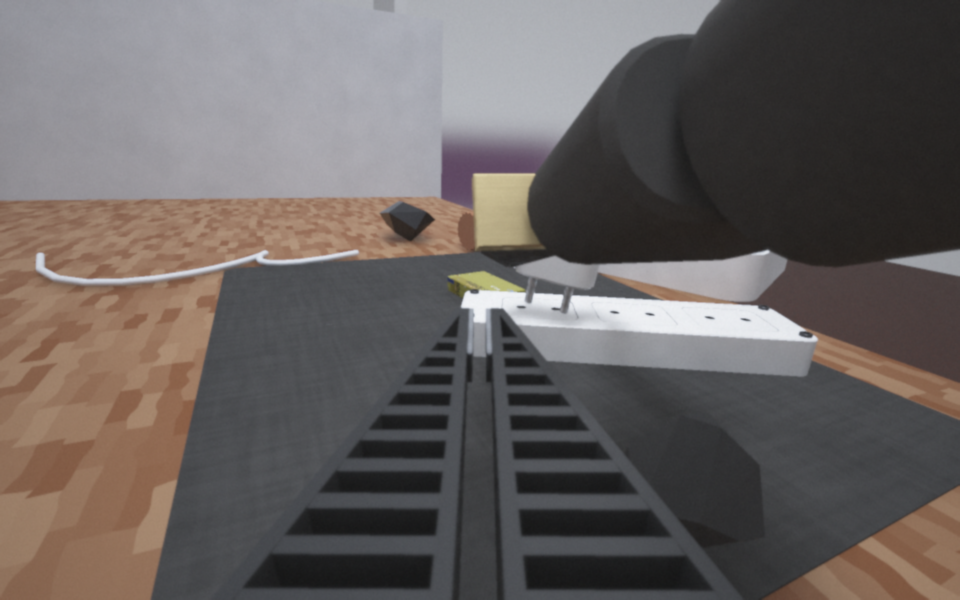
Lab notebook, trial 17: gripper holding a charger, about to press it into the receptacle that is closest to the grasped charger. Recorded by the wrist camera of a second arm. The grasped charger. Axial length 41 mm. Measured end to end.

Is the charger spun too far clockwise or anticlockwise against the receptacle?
clockwise
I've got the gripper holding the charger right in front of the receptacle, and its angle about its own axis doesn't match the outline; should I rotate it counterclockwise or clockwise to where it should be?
Rotate it 15° counterclockwise.
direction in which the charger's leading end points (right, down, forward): [-0.18, 0.93, 0.33]
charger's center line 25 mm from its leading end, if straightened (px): (549, 260)
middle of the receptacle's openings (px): (538, 307)
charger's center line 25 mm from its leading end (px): (556, 261)
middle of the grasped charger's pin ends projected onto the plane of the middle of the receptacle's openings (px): (544, 316)
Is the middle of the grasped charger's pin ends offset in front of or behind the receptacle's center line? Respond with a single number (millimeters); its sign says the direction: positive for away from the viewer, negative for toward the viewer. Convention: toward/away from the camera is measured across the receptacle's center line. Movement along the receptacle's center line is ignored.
-12.6
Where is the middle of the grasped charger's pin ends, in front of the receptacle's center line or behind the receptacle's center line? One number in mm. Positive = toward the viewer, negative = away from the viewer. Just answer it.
12.6
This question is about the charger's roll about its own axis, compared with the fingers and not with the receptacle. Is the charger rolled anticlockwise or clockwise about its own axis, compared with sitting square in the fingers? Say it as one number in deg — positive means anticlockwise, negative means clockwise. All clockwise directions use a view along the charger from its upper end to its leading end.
-26
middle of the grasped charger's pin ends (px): (545, 307)
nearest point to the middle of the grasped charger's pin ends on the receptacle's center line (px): (539, 299)
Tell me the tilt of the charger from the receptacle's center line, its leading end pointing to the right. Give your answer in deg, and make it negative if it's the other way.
-8
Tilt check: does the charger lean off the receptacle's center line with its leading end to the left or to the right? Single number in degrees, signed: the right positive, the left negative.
-8
